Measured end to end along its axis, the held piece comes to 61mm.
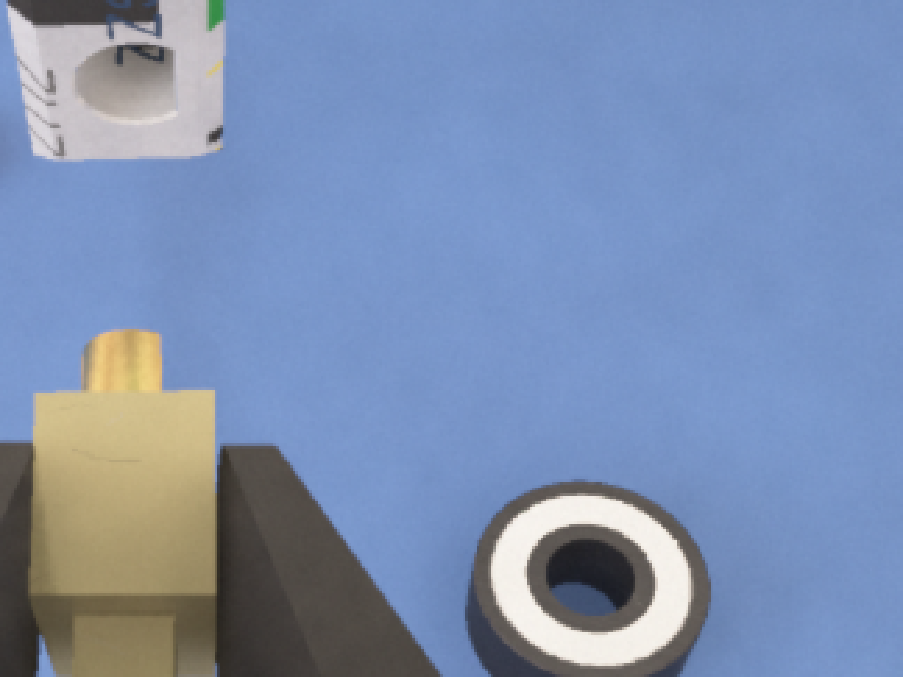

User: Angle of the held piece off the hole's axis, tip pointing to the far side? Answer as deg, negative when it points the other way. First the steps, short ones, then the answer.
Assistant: Tip at (132, 352)
30 mm back along its center line: (128, 668)
If it were straight, that would be at (129, 668)
The difference has a component of 0.0 px to the far side
At about 3.22 px/mm, that's 0.0 / 3.22 = 0.0 mm
Its rear end leans asin(0.0 / 30) = 0° that way
=> 0

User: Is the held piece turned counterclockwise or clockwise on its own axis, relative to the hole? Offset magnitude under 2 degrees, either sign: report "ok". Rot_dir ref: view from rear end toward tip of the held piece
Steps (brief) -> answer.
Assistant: Across its tip, its midline runs from (94, 352) to (169, 351)
Matched to the hole, that would run from (94, 352) to (169, 351)
So it's rolled about 0°
=> ok

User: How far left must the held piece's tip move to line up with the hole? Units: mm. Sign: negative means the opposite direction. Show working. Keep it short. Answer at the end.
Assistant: Tip at (132, 352), hole at (136, 85)
Gap along the axis ≈ 17.7 mm
Pushed straight in, it lands at (133, 189)
Its miss has a component of 2.4 px left
Scale that way ≈ 10.87 px/mm
Offset = 2.4 / 10.87 = 0.2 mm
=> -0.2

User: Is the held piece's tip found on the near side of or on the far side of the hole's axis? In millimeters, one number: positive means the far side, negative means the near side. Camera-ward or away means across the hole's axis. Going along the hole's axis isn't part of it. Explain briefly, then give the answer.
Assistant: Tip at (132, 352), hole at (136, 85)
Gap along the axis ≈ 17.7 mm
Pushed straight in, it lands at (133, 189)
Its miss has a component of 104.0 px to the far side
Scale that way ≈ 6.44 px/mm
Offset = 104.0 / 6.44 = 16.1 mm
=> 16.1

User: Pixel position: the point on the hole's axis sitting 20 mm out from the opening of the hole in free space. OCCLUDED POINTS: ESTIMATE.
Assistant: (135, 285)
